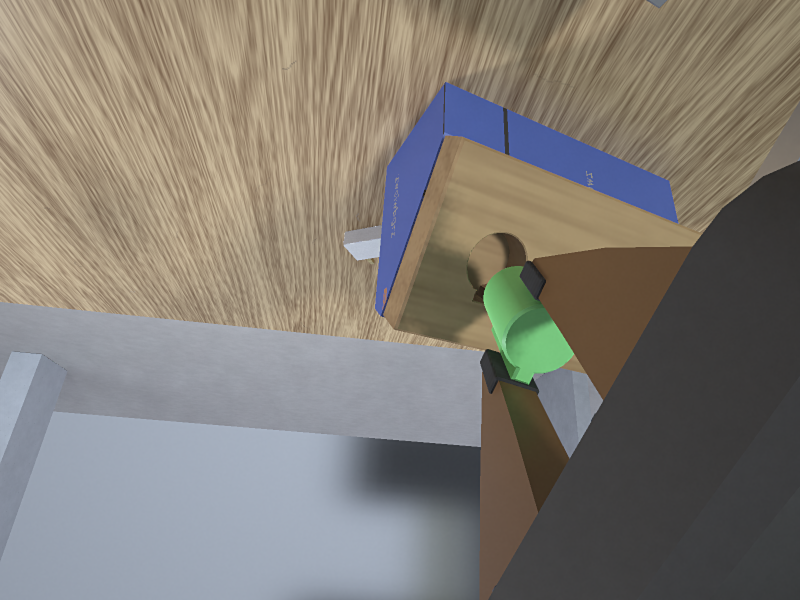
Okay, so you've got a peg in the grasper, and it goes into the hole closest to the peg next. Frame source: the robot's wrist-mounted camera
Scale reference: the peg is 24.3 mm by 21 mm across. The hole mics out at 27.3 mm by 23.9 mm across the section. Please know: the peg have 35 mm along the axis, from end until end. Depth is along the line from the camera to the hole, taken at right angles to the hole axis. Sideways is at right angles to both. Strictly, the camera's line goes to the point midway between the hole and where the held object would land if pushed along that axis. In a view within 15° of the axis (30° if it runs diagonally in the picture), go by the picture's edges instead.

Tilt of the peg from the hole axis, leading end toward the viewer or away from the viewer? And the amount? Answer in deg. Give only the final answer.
13° away
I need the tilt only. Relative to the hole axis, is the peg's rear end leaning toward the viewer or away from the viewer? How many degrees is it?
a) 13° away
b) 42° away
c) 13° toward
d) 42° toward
c
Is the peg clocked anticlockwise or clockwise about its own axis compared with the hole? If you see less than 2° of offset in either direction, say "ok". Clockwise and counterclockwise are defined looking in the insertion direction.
ok
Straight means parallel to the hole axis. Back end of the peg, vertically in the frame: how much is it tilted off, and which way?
10°, down
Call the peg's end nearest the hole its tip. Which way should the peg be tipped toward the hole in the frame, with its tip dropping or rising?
dropping
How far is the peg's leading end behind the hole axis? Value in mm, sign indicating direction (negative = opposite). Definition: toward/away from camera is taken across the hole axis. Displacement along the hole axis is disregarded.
-0.6
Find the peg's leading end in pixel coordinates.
(514, 295)
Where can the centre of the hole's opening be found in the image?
(497, 265)
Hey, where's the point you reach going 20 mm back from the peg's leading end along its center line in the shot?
(528, 319)
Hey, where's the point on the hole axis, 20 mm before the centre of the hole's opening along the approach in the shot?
(525, 280)
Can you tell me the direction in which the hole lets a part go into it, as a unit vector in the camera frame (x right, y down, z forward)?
[-0.28, -0.32, 0.90]
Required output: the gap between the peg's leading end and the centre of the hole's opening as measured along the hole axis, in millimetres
20.4
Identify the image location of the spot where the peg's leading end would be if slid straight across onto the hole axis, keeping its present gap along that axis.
(525, 281)
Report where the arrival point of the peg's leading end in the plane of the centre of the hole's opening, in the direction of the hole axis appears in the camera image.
(487, 278)
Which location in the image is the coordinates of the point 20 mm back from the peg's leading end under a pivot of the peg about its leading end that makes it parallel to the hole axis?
(547, 316)
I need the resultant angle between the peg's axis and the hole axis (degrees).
16
